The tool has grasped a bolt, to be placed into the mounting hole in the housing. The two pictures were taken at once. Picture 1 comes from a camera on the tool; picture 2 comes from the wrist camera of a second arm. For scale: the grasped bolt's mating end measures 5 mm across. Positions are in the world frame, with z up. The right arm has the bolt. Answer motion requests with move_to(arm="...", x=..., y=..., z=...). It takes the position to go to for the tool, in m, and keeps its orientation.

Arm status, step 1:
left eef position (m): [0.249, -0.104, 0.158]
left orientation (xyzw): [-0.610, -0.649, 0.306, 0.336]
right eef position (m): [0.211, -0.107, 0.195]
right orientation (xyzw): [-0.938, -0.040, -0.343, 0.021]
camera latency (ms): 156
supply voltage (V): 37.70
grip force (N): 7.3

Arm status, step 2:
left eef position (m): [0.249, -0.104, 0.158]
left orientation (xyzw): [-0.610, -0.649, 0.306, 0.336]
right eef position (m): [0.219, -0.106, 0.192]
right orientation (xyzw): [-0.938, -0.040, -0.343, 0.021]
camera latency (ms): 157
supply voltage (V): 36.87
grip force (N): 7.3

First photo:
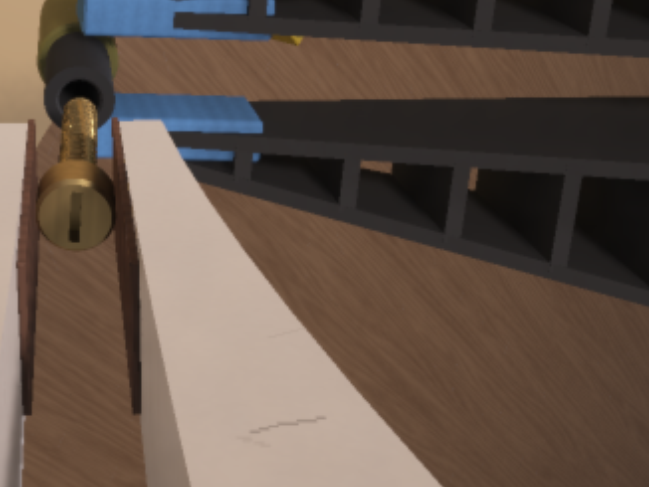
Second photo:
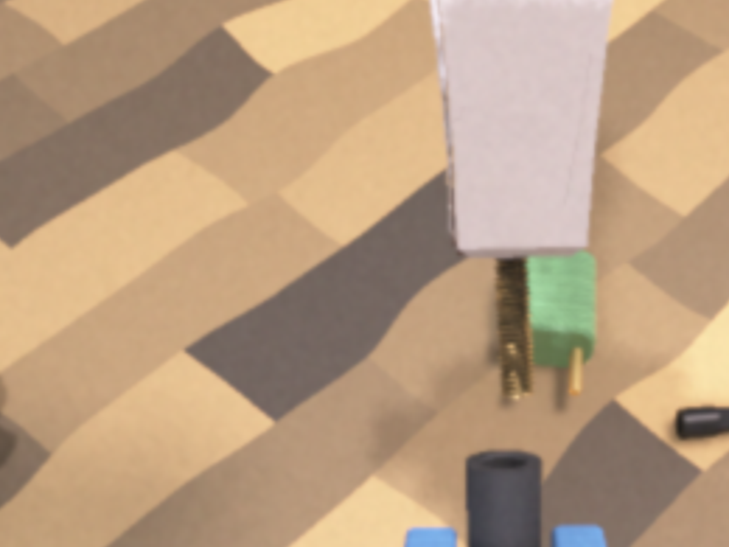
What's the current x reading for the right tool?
0.219
